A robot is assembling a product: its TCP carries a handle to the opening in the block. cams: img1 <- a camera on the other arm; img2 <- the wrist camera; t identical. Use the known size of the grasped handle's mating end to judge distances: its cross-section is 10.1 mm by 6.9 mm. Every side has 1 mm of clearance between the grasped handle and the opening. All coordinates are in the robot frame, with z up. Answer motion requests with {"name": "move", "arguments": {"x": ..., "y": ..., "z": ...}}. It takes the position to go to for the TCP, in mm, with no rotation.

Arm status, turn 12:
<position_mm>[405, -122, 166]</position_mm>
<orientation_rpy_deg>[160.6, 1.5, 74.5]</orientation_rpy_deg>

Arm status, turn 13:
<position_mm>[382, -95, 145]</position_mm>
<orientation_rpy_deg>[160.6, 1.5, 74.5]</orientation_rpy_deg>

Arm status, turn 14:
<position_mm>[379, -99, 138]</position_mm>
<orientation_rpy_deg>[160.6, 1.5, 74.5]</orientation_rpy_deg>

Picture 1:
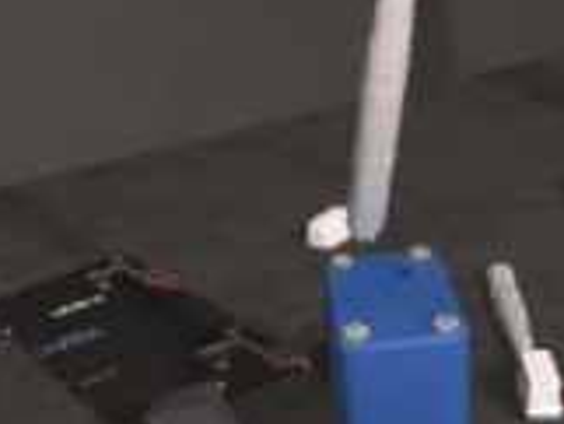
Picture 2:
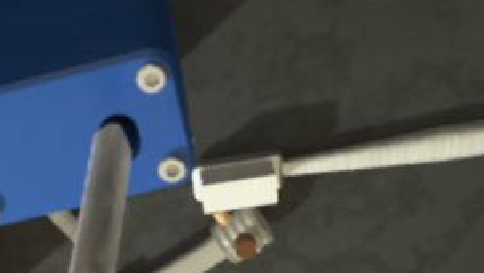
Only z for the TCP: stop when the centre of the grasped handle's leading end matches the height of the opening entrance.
{"name": "move", "arguments": {"x": 379, "y": -99, "z": 127}}

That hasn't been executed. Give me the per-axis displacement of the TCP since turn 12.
[-26, 23, -28]
